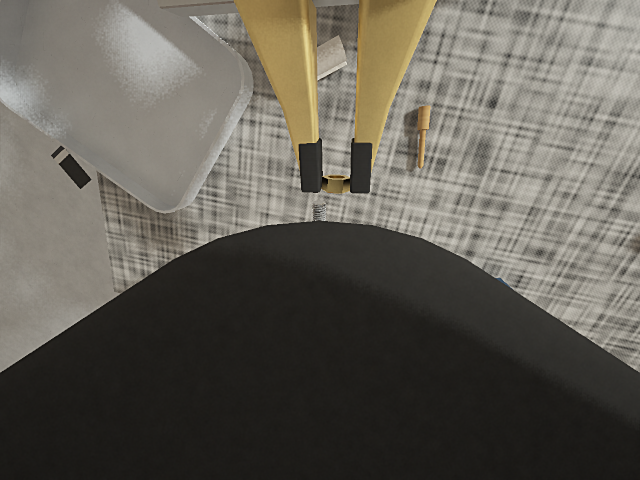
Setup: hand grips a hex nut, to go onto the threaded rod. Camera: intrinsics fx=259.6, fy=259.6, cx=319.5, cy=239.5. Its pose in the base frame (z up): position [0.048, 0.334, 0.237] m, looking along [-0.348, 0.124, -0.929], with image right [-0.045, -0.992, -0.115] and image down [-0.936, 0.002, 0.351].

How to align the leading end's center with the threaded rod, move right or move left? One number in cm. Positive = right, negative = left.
-0.89
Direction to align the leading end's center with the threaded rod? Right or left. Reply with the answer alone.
Left
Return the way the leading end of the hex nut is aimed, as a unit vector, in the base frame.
[-1.00, 0.08, -0.06]
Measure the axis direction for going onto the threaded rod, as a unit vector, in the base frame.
[-1.00, 0.04, -0.06]
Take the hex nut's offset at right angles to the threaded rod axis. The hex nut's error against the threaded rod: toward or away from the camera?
Toward
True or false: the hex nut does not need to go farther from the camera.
False
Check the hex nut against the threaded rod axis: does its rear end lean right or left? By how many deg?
Right, 2.5°
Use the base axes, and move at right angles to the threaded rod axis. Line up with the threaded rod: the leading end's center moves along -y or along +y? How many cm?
+y, 0.94 cm
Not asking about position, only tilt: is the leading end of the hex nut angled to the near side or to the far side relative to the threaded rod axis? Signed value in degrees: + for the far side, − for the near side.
0.4
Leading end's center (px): (335, 190)
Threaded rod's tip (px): (319, 202)
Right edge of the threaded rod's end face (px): (326, 202)
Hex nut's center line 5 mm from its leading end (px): (336, 180)
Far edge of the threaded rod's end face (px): (319, 200)
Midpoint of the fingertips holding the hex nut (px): (335, 188)
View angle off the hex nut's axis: 76.5°
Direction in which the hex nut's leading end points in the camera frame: [-0.03, 0.91, 0.41]
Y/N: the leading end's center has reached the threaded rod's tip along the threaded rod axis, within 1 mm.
No
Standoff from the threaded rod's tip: 0.79 cm
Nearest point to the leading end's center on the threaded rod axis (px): (318, 187)
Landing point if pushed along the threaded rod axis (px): (335, 205)
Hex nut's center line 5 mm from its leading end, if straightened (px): (335, 180)
